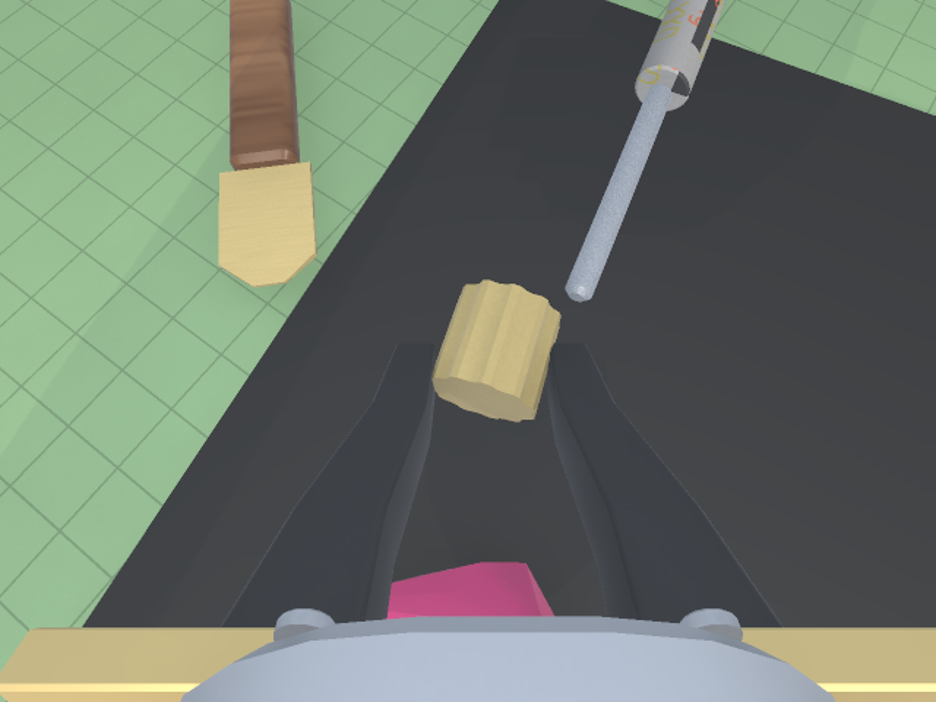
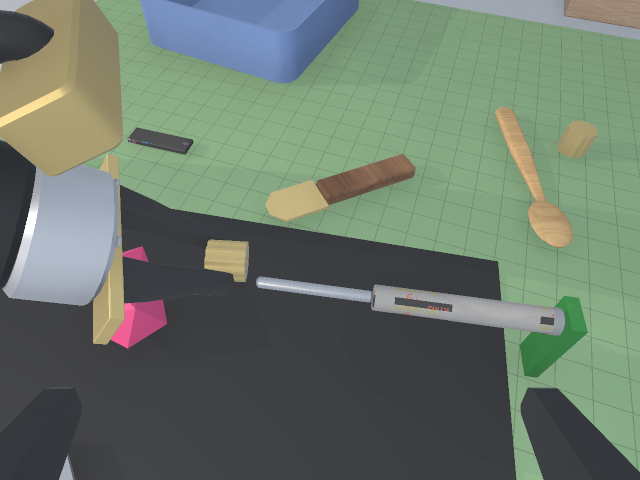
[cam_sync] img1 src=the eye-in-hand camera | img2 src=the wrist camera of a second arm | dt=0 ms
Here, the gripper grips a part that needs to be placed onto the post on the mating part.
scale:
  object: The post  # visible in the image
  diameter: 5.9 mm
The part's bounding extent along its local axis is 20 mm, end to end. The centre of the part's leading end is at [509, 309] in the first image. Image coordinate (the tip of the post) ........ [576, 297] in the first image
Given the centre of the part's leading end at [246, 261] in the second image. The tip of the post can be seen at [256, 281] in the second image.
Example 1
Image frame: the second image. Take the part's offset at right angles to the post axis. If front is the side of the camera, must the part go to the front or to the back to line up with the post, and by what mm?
To the front, 6.6 mm.
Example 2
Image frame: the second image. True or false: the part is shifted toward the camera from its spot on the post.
False
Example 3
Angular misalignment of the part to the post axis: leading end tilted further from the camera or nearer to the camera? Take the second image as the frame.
Further
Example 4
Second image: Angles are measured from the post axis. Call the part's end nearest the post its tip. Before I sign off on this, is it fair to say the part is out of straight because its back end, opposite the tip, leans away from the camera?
No
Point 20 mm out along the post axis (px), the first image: [541, 382]
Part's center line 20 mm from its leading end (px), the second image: [208, 259]
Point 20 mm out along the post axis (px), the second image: [218, 276]
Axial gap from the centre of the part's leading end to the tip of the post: 7.8 mm
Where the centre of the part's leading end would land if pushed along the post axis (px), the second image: [261, 263]
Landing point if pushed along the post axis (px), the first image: [524, 278]
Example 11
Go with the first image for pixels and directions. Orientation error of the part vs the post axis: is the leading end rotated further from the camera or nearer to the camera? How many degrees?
Further, 3°
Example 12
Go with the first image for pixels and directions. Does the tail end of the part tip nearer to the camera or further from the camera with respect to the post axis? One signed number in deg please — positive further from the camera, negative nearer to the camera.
-3
